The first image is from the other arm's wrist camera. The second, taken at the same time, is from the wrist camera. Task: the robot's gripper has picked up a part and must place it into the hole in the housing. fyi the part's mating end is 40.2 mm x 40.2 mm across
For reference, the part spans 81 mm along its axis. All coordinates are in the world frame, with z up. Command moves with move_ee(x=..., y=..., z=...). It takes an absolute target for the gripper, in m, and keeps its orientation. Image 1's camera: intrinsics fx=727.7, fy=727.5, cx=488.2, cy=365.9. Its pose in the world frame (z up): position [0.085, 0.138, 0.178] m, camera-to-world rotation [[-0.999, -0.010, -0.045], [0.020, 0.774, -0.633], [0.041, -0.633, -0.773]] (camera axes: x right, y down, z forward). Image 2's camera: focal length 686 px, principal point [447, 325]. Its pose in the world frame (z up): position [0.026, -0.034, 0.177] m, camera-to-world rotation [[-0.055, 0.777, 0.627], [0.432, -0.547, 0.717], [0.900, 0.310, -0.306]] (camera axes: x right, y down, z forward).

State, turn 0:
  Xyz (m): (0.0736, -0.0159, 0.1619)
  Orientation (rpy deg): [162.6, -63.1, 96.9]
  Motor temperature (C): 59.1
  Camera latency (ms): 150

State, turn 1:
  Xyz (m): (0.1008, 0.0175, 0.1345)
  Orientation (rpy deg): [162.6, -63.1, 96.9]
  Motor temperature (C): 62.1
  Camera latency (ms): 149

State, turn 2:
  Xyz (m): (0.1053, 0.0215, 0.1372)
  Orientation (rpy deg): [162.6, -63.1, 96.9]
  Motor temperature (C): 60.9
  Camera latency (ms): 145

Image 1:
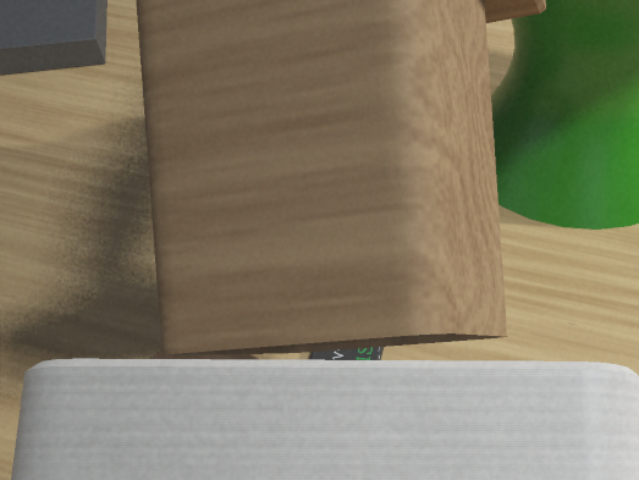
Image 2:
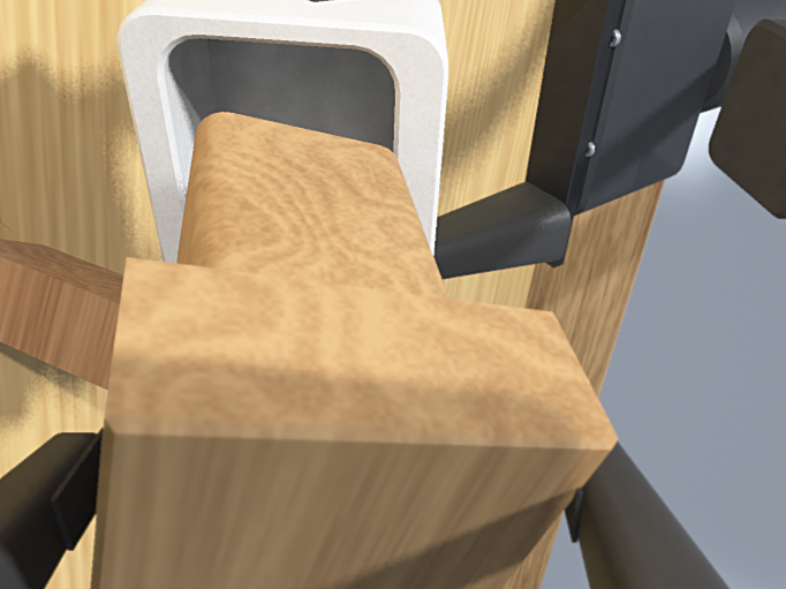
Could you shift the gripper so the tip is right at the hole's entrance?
move_ee(x=0.0959, y=0.0288, z=0.1325)
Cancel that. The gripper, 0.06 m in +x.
move_ee(x=0.1653, y=0.0215, z=0.1372)
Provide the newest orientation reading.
[162.6, -63.1, 96.9]
